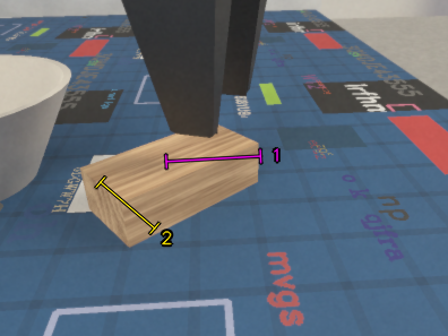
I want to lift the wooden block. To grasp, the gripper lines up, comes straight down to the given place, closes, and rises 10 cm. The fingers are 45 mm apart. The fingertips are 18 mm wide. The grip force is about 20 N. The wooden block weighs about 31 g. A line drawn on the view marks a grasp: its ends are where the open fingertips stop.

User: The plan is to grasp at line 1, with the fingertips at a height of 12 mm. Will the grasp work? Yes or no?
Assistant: No
